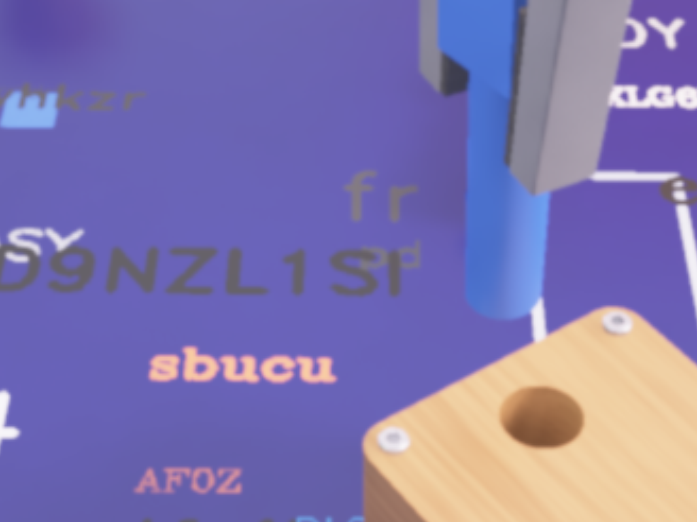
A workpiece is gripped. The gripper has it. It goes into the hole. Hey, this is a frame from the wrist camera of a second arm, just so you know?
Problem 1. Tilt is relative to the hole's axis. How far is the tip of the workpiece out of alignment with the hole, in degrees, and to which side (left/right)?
3 degrees, right

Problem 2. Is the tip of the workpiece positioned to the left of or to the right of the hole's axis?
left

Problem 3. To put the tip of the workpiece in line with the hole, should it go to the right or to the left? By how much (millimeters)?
right, 9.5 mm

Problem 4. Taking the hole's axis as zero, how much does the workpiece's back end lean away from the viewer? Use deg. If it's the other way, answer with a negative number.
-1

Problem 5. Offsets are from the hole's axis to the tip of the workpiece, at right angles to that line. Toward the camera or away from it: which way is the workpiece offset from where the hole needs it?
Away

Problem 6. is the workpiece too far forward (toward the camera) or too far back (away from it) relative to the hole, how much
too far back, 5.1 mm

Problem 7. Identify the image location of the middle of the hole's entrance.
(541, 416)

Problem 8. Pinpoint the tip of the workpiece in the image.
(502, 295)

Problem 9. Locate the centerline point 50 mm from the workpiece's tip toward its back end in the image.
(515, 32)

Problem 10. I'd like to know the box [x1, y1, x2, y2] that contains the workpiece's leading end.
[469, 272, 536, 319]

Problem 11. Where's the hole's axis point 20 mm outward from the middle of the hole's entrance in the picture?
(554, 336)

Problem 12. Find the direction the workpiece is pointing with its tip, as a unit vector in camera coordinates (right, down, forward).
[0.02, 0.58, 0.81]

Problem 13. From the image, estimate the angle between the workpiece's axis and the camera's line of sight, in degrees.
47 degrees

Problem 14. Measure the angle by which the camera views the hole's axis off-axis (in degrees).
43 degrees

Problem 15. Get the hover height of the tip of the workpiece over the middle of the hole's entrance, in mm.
23.1 mm

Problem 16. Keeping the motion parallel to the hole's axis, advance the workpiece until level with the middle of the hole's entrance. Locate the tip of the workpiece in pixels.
(492, 389)

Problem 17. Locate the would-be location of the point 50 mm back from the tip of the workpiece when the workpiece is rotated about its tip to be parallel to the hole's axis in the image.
(532, 30)
